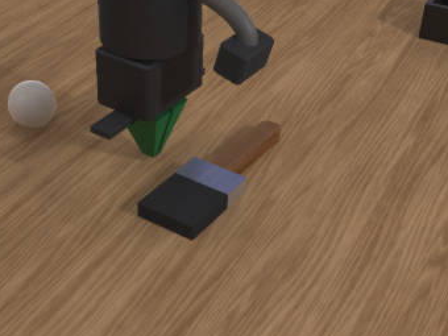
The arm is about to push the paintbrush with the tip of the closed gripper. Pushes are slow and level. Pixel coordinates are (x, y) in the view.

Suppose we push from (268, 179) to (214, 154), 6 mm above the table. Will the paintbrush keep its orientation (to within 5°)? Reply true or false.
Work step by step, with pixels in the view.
In the view, it goes mostly left.
The center of mass is at (213, 179).
The push's line passes above the center of mass.
Pushing left, above the center of mass, turns it counterclockwise.
Answer: false
